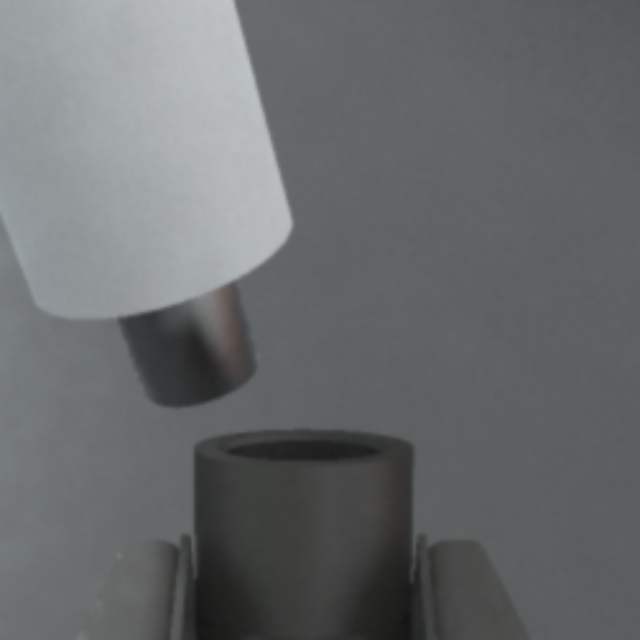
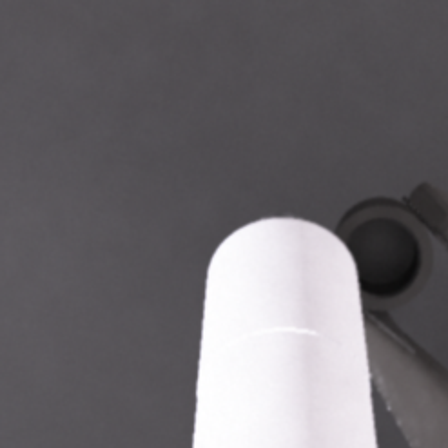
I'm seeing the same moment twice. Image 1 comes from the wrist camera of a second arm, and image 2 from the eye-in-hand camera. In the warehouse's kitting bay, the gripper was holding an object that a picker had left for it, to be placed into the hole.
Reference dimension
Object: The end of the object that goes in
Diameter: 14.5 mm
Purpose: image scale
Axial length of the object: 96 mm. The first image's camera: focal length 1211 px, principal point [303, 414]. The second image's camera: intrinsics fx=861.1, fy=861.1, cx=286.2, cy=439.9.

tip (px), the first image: [202, 376]
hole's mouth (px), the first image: [303, 446]
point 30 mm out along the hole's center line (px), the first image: [303, 153]
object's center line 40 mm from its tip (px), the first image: [93, 44]
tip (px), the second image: [282, 240]
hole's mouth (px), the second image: [381, 259]
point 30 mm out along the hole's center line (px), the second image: [384, 282]
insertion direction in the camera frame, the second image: [0.08, -0.34, 0.94]
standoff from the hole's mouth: 5.3 mm
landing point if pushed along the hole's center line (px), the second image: [284, 237]
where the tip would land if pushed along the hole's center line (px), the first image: [202, 420]
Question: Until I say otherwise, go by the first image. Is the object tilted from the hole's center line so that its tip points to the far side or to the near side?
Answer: far side
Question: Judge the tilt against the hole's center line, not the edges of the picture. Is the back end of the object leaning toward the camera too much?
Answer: Yes
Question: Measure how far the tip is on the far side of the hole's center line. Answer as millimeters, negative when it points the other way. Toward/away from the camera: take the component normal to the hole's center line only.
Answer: 19.0
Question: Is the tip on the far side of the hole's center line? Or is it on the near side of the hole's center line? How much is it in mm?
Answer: far side, 19.0 mm
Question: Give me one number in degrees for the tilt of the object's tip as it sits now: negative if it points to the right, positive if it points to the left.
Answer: -15°
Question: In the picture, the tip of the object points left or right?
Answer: right
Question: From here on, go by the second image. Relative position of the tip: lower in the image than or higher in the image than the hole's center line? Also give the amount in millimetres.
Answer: higher, 4.5 mm
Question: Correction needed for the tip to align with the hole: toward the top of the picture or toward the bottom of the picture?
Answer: down
